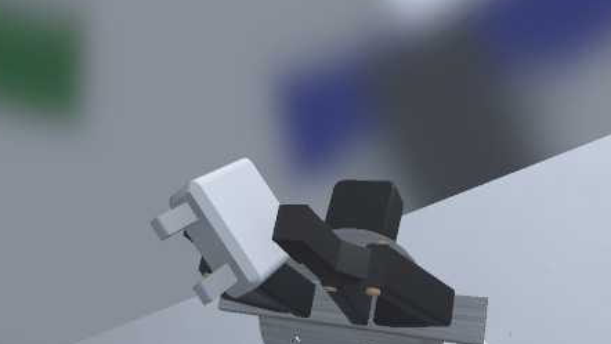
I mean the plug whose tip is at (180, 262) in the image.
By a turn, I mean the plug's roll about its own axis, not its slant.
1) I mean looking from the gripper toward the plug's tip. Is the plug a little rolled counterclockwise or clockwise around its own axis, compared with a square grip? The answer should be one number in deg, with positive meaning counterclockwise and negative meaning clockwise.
-30
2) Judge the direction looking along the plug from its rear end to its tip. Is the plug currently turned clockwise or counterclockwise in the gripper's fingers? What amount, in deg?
clockwise, 30°
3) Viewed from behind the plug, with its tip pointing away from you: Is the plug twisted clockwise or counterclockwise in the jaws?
clockwise
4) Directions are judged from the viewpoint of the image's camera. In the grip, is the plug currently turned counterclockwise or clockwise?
counterclockwise
